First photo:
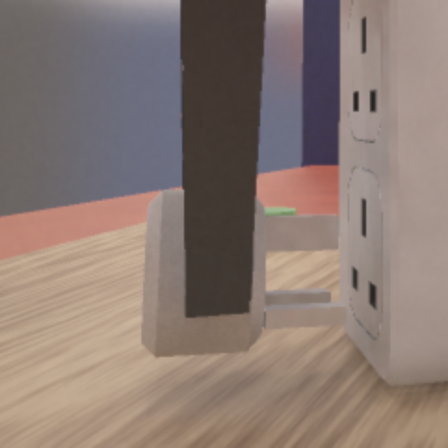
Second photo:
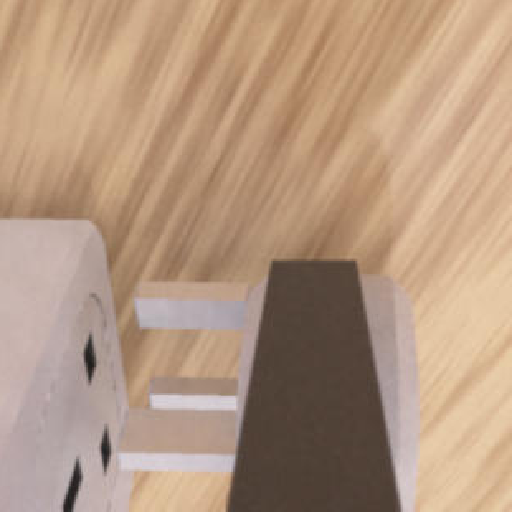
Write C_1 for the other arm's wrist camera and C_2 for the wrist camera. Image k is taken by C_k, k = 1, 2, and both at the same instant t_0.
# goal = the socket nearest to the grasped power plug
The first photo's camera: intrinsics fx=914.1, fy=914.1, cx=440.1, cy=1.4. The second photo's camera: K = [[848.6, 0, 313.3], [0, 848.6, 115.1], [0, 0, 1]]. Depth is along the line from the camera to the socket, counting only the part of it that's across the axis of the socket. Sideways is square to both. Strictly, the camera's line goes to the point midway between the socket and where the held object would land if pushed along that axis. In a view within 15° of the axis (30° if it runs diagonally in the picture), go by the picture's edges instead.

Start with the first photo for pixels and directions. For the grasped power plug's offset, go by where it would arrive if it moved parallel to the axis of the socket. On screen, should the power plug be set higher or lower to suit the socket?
higher
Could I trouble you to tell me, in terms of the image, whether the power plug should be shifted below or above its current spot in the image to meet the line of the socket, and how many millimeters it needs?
Above, 3.5 mm
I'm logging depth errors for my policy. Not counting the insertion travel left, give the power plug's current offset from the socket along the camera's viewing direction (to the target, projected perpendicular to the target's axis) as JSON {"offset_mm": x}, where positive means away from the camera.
{"offset_mm": -9.6}
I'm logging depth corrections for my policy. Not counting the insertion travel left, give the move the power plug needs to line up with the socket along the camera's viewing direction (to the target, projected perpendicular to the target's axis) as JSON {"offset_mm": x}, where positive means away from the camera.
{"offset_mm": 9.6}
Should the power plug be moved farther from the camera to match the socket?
Yes
